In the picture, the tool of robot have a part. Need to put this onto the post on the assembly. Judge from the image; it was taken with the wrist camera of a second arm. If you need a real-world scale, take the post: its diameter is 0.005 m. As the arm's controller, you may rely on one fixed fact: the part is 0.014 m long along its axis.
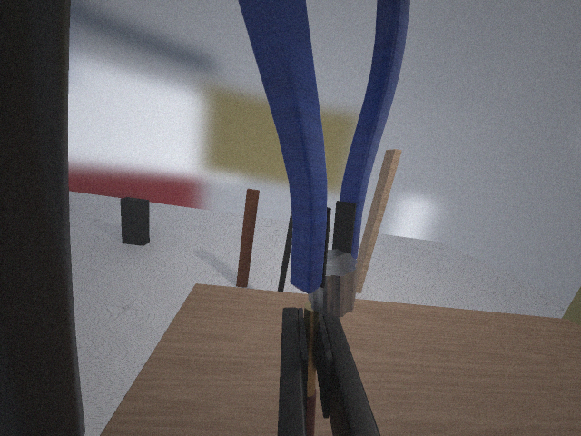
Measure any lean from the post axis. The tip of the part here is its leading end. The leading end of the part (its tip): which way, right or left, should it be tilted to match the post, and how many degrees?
Left, 3°
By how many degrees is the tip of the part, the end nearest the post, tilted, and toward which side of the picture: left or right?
3° to the right
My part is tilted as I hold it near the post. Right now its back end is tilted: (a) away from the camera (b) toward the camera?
b
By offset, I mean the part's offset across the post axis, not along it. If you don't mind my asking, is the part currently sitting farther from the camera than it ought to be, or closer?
closer
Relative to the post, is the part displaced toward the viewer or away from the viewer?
Toward the viewer
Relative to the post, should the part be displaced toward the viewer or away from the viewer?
Away from the viewer
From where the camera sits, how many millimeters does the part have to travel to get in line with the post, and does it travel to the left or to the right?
6 mm, to the left
